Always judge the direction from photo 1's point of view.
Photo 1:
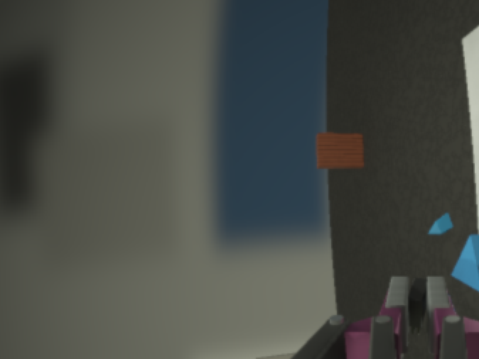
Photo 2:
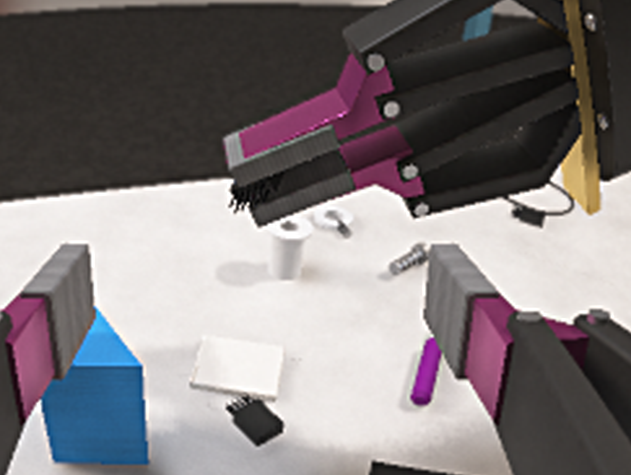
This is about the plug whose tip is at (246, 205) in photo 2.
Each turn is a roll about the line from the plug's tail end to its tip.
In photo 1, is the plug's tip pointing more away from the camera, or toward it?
away
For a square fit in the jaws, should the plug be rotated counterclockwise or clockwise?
counterclockwise
